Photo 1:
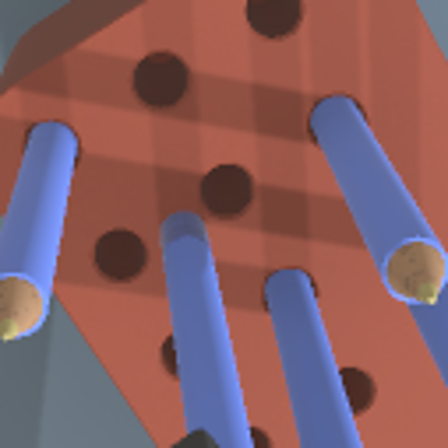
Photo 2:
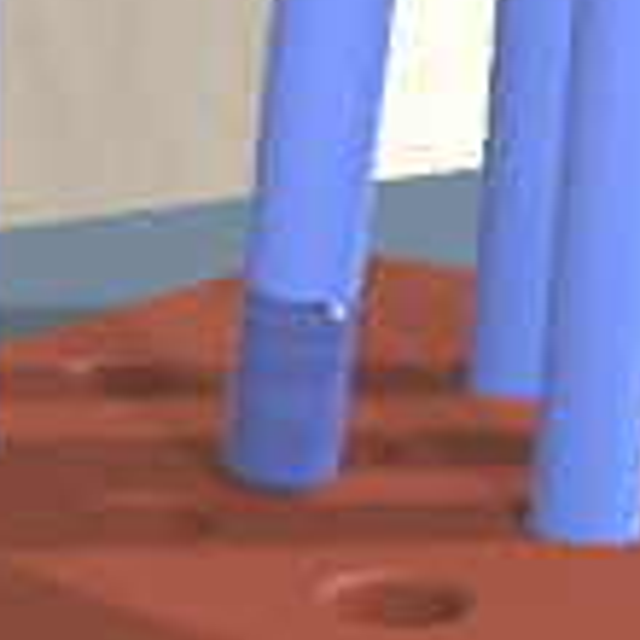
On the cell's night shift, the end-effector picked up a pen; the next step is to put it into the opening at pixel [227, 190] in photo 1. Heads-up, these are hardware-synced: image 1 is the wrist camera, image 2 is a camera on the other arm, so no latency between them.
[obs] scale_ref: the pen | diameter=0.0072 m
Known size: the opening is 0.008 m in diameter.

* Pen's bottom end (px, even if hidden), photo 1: (183,231)
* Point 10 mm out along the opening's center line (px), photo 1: (230,206)
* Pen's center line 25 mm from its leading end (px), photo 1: (193,289)
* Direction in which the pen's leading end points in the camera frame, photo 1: [-0.06, -0.51, 0.86]
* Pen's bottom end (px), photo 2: (278,477)
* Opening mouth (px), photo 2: (343,443)
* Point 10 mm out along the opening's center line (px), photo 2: (353,295)
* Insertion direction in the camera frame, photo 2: [-0.01, 0.89, 0.45]
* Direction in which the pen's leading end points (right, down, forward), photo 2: [-0.06, 0.86, 0.50]
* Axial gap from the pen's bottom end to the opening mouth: 0.4 mm
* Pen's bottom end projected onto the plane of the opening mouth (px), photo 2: (278,483)
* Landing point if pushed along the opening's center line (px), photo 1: (182,231)

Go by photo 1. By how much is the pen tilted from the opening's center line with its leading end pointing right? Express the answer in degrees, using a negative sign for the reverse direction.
-2

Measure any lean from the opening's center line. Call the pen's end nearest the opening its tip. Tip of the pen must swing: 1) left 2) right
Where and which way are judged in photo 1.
2

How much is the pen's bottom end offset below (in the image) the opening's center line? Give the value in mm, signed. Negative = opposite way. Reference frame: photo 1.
6.2

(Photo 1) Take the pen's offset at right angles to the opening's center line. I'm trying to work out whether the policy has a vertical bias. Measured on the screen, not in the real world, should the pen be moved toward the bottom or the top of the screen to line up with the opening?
Top

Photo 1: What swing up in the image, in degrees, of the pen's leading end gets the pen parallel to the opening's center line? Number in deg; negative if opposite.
-4

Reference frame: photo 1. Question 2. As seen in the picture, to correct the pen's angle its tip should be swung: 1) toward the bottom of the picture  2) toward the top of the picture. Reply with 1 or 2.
1

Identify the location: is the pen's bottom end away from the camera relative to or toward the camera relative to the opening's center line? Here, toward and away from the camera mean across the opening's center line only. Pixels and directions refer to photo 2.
Toward

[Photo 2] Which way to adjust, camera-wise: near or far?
Far.
